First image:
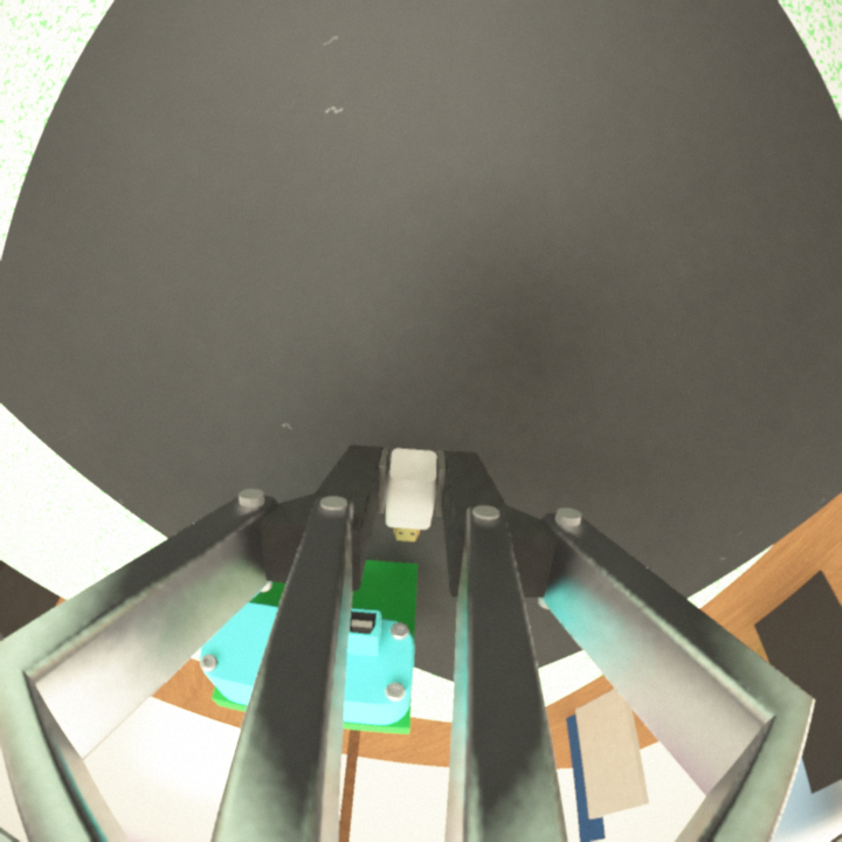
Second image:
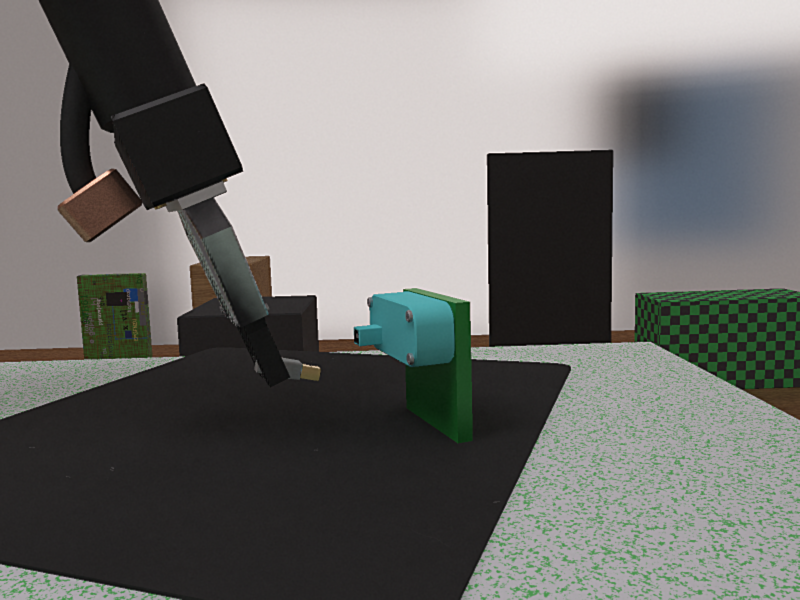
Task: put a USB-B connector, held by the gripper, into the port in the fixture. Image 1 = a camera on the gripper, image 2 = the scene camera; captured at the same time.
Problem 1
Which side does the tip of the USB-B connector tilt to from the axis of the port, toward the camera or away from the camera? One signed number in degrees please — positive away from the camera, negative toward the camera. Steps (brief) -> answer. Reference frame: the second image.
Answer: If it were straight, the USB-B connector would be seen about 76° from end-on
It's seen about 74° from end-on
Its tail end leans 76 - 74 = 2° toward the camera, so its tip points away from the camera
So: +2
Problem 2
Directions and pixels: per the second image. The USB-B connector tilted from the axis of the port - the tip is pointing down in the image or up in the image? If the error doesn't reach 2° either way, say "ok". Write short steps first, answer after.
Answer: Tip at [318, 373]
30 mm back along its center line: [269, 365]
If it were straight, that would be at [268, 379]
The difference has a component of 14.0 px up in the image
At about 1.72 px/mm, that's 14.0 / 1.72 = 8.1 mm
Its tail end leans asin(8.1 / 30) = 16° that way, so its tip points down in the image
So: down
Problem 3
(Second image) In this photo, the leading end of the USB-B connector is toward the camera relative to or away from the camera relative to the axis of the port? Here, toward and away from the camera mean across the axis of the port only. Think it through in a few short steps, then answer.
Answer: The second image: tip at [318, 373], port at [356, 336]
The first image: tip at [406, 530], port at [361, 622]
Let g be the gap along the axis, d the offset away from the second image's camera, and s the offset downward in the second image
s ≈ 19.6 mm
In the second image it looks 24.6 mm out along the axis: 0.96 g + 0.3 d - 0.01 s = 24.6
In the first image it looks 16.4 mm across the axis (right is positive): 1.0 d - 0.02 s = 16.4
Solving: g = 20.6 mm, d = 16.8 mm
So: away
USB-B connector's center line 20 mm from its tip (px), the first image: [409, 499]
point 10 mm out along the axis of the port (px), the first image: [360, 606]
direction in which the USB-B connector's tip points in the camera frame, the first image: [-0.07, 0.63, 0.77]
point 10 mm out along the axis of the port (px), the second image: [340, 338]
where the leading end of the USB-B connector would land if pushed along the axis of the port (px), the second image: [351, 369]
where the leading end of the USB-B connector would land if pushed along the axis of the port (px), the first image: [404, 569]
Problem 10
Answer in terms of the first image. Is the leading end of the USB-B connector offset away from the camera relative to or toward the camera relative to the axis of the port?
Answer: away
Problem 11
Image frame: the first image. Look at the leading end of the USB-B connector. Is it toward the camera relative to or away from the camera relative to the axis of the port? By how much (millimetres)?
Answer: 21.5 mm away
